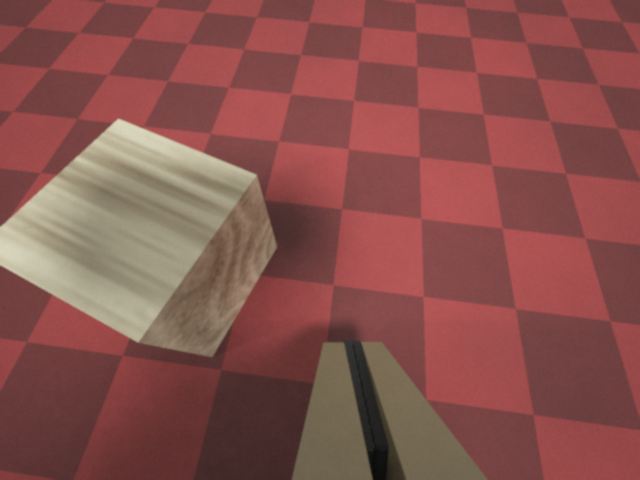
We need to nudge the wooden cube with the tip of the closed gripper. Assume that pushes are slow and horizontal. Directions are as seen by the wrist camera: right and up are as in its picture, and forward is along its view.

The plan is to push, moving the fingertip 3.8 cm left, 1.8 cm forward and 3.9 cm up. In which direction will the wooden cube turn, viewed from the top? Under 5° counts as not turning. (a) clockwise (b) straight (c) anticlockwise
c

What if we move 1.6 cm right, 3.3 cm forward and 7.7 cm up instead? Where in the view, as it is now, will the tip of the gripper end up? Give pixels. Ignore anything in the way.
(384, 123)
